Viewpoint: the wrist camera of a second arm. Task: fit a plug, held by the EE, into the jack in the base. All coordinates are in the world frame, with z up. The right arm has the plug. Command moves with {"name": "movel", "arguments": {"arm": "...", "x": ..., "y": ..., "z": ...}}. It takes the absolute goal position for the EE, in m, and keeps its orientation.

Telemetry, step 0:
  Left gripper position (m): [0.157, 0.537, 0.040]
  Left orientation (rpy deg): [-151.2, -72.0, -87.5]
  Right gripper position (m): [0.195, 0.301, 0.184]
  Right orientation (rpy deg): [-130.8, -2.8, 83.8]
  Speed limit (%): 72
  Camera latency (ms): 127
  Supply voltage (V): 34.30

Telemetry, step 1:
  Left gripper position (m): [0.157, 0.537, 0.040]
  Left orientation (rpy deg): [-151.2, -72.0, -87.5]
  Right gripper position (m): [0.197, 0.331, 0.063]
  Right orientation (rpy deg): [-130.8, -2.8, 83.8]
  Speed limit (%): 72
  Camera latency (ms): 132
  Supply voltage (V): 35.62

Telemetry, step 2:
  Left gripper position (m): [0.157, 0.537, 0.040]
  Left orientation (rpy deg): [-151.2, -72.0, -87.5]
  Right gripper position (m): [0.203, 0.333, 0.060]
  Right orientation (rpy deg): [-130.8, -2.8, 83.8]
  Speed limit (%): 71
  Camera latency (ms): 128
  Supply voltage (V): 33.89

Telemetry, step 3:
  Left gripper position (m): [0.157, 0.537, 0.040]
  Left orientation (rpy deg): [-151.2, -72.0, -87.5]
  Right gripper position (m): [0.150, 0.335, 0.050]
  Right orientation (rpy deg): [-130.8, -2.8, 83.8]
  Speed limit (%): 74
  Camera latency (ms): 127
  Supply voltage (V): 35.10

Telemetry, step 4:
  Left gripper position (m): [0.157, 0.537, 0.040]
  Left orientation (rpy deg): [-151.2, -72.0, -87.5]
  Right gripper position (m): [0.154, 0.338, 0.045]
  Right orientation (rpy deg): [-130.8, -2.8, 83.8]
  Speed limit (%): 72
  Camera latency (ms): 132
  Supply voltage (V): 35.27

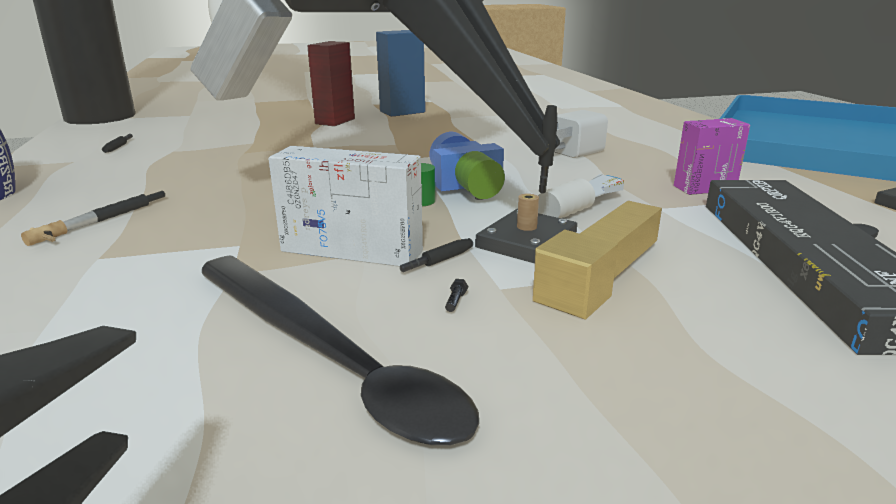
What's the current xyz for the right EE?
[0.154, 0.338, 0.045]
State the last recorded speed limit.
72%
